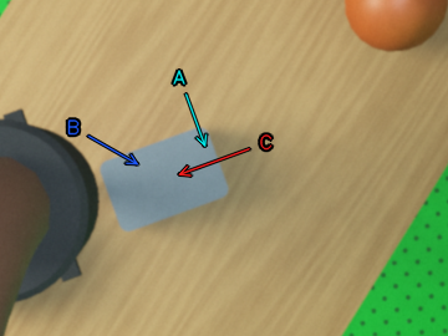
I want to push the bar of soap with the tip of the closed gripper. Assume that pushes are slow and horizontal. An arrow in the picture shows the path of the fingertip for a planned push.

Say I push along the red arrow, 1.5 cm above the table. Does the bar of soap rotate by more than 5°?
No.
